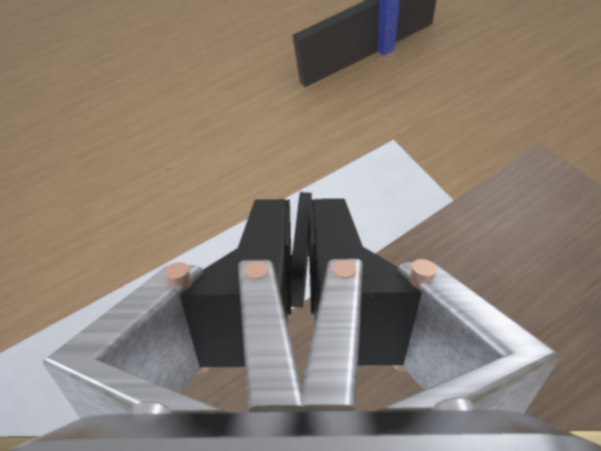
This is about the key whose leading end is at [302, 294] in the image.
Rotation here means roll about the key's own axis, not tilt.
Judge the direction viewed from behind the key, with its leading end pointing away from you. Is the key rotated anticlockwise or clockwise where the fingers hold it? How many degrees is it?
clockwise, 6.0°
